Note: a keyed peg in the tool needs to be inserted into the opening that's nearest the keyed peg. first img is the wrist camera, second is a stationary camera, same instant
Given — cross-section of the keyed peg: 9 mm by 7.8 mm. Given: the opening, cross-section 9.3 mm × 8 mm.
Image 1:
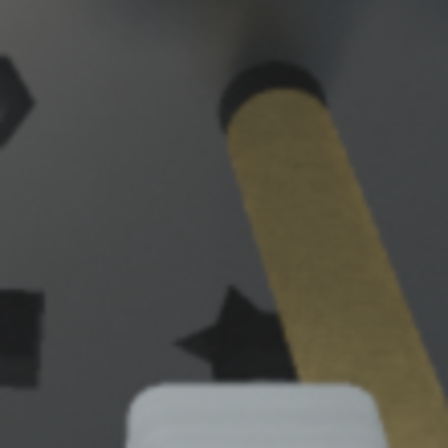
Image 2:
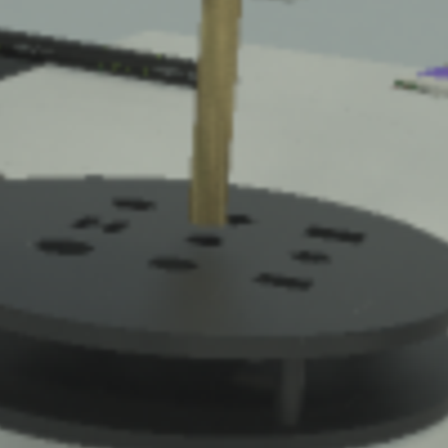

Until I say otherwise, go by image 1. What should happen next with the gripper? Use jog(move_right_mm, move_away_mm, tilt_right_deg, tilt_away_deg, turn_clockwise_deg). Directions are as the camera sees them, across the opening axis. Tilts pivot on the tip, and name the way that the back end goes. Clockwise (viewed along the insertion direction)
jog(0.1, 0.1, -1, 2, 2)
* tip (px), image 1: (280, 137)
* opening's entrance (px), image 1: (272, 109)
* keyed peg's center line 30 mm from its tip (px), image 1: (365, 373)
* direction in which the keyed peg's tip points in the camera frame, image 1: [-0.01, -0.34, 0.94]
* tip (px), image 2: (206, 221)
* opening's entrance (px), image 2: (204, 240)
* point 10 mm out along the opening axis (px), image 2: (208, 192)
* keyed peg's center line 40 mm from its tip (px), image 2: (220, 23)
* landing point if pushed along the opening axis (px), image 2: (204, 240)
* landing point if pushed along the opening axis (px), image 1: (271, 109)
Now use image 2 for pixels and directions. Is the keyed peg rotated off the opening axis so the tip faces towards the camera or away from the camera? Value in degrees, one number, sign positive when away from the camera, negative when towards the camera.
2
